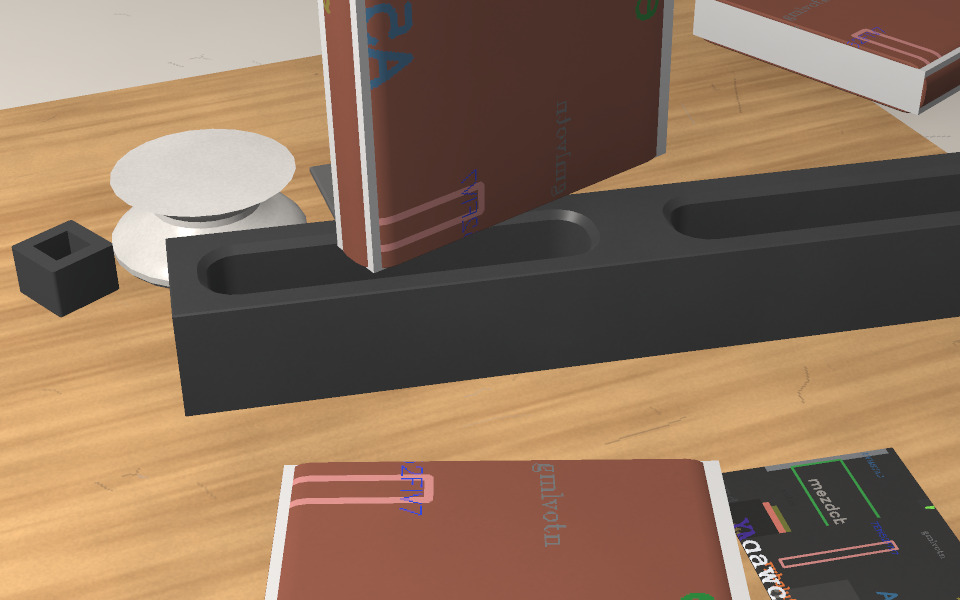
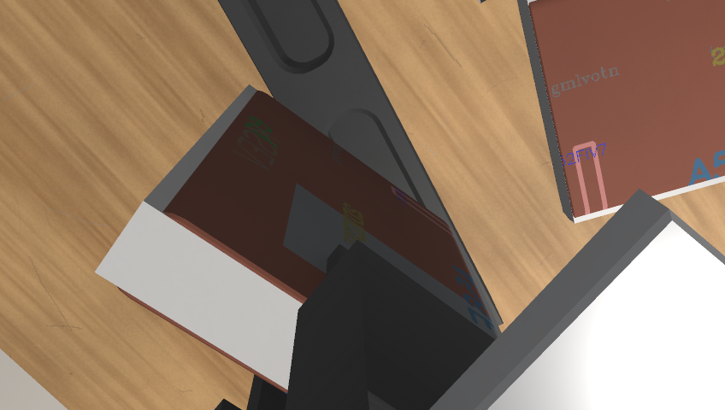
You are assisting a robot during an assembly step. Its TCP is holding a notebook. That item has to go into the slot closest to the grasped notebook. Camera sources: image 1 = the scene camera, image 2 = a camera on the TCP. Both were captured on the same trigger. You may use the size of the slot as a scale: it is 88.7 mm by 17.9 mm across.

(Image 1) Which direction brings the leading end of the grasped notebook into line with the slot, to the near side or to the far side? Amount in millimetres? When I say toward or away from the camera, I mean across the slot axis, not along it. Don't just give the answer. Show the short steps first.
Image 1: leading end at (507, 198), slot at (401, 250)
Image 2: leading end at (344, 178), slot at (402, 227)
Let g be the gap along the axis, d the offset away from image 1's camera, and s the offset to the right in image 1
s ≈ 24.6 mm
In image 1 it looks 11.3 mm out along the axis: 0.85 g + 0.52 d - 0.02 s = 11.3
In image 2 it looks -15.3 mm across the axis (right is positive): -1.0 d - 0.07 s = -15.3
Solving: g = 5.6 mm, d = 13.6 mm
So: 13.6 mm to the near side
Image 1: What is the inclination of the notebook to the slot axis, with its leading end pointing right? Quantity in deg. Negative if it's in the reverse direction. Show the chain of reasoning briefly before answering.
Leading end at (507, 198)
30 mm back along its center line: (506, 81)
If it were straight, that would be at (508, 80)
The difference has a component of 2.4 px left
At about 4.49 px/mm, that's 2.4 / 4.49 = 0.5 mm
Its rear end leans asin(0.5 / 30) = 1° that way, so its leading end points right
So: +1
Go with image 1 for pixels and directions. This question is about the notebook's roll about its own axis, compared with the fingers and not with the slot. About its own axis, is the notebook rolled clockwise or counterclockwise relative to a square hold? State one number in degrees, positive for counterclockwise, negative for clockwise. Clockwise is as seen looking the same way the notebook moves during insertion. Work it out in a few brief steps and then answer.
Across its leading end, its midline runs from (353, 260) to (644, 142)
Square in the fingers, that would run from (350, 258) to (647, 144)
So it's rolled about 2° counterclockwise
So: +2
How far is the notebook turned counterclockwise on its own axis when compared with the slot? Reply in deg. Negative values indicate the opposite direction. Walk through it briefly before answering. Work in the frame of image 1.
Across its leading end, its midline runs from (353, 260) to (644, 142)
Matched to the slot, that would run from (323, 221) to (684, 176)
So it's rolled about 25° counterclockwise
So: +25
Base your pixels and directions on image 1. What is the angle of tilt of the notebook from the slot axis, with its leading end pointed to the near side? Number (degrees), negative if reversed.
0
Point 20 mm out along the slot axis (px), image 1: (398, 172)
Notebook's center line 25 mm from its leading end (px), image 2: (345, 201)
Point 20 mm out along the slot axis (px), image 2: (406, 247)
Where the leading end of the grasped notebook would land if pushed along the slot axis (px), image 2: (344, 174)
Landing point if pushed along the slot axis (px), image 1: (507, 218)
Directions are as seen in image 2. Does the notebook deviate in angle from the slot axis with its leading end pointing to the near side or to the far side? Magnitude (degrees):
1 degree to the near side
